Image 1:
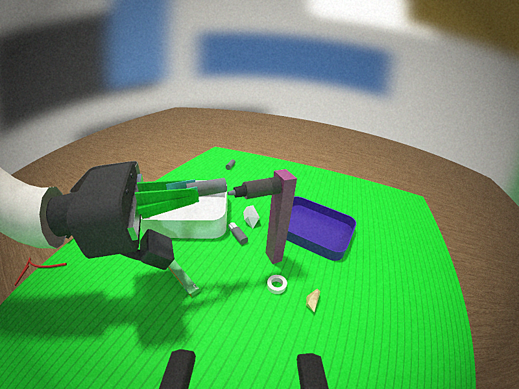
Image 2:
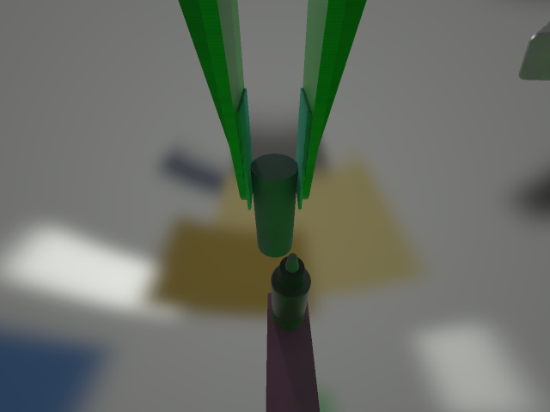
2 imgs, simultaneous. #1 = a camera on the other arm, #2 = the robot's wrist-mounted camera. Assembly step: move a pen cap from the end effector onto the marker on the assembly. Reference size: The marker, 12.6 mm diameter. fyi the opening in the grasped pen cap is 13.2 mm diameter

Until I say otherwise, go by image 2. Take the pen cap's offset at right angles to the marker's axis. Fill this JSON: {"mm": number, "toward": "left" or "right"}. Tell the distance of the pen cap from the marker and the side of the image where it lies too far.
{"mm": 8.1, "toward": "left"}
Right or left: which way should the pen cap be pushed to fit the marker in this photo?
It should be pushed to the right.
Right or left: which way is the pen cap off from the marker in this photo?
It's off to the left.
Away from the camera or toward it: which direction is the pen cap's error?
Away from the camera.
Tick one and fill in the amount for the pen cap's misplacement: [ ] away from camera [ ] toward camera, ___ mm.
Away from camera, 6.4 mm
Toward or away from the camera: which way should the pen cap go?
Toward the camera
